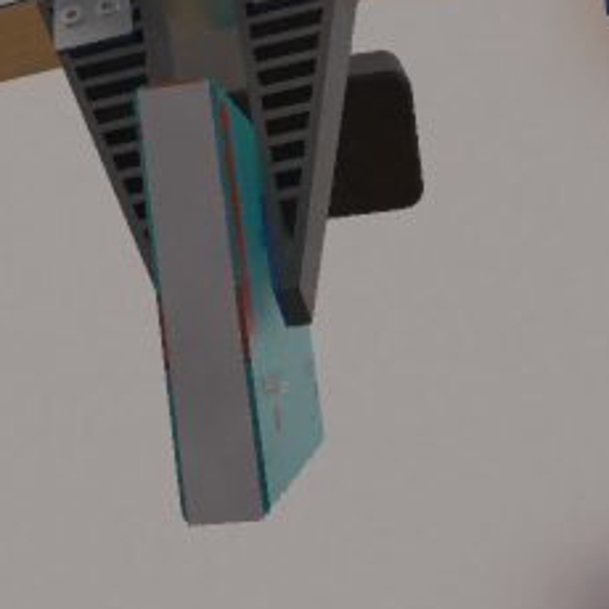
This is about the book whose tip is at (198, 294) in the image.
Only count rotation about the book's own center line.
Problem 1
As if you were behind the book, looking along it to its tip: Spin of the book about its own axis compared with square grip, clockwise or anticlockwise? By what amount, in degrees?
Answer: anticlockwise, 5 degrees
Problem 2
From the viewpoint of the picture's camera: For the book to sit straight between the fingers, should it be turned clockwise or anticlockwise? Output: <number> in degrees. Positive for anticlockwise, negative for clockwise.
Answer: 5
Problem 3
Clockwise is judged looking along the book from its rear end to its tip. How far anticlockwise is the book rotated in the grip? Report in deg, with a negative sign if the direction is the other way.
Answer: 5
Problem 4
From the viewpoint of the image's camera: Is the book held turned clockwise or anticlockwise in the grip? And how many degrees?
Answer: clockwise, 5 degrees
